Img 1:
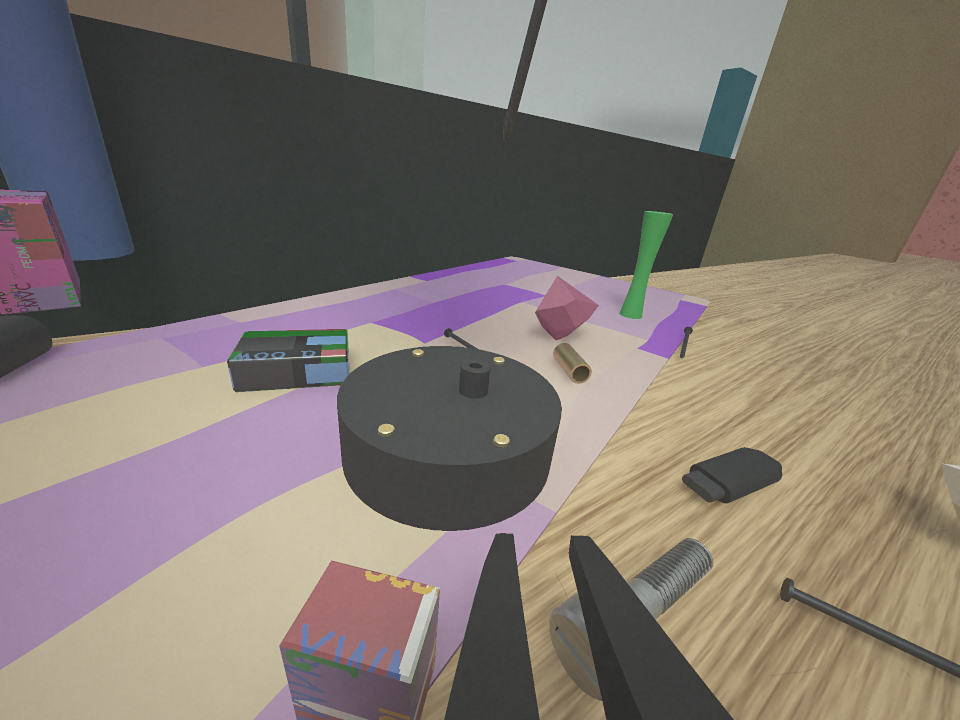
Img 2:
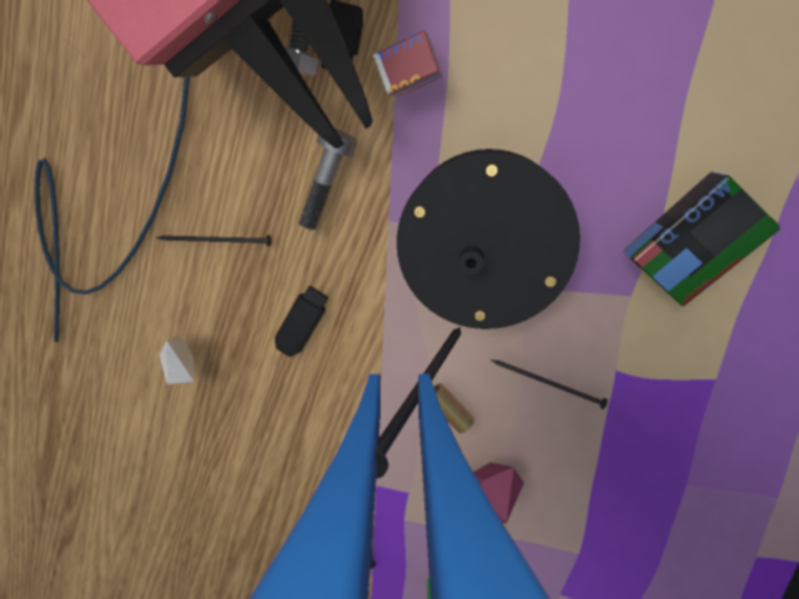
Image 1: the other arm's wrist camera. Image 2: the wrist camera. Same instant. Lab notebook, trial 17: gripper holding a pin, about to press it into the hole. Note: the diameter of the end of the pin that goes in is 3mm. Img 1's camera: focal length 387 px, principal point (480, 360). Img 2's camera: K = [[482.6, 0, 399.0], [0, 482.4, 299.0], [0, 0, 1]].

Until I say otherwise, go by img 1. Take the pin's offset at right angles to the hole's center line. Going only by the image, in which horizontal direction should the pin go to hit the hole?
Leftward
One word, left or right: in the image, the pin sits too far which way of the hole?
right
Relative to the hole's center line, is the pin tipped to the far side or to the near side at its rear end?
near side
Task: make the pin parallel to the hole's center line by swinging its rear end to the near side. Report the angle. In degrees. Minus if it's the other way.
-7
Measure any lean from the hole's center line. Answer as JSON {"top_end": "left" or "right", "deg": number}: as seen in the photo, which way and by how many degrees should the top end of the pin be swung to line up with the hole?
{"top_end": "left", "deg": 10}
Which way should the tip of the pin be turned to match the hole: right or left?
Right
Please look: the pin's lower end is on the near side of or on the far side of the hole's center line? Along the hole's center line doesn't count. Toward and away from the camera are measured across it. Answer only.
near side
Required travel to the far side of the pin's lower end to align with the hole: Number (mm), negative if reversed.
1.9
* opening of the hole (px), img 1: (475, 365)
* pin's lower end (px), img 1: (503, 145)
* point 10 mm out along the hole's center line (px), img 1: (478, 340)
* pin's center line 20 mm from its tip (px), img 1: (525, 62)
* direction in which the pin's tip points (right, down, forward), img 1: [-0.26, 0.81, 0.53]
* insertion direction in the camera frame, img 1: [-0.09, 0.90, 0.43]
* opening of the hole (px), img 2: (471, 263)
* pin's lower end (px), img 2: (460, 327)
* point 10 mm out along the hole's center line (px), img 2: (470, 270)
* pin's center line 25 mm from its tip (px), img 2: (437, 362)
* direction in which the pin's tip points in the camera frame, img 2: [0.35, -0.32, 0.88]
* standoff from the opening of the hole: 73.5 mm
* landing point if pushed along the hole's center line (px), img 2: (465, 262)
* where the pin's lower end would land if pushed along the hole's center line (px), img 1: (480, 367)
